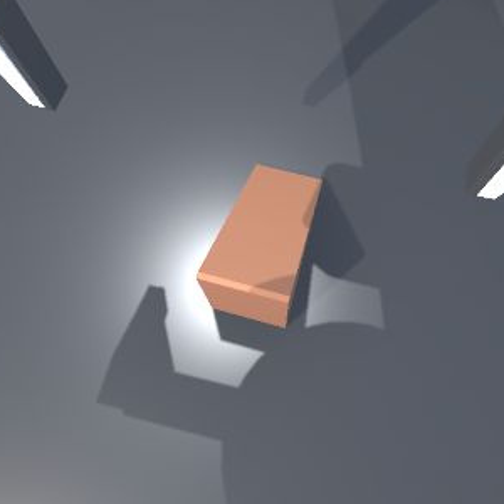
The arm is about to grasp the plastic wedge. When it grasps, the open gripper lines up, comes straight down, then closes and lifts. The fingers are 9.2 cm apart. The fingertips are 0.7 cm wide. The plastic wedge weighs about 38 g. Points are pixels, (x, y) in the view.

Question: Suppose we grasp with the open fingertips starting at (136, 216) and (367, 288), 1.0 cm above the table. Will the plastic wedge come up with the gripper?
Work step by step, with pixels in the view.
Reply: Way in: clear.
The fingers overlap it by 2.2 cm from their tips.
Width at the pads: 2.8 cm
Once gripped, the pads press on it head-on.
Weight: about 38 g
Center of mass: (263, 251), 0.1 cm horizontally from the middle of where it's gripped
The pads can hold that.
Answer: Yes
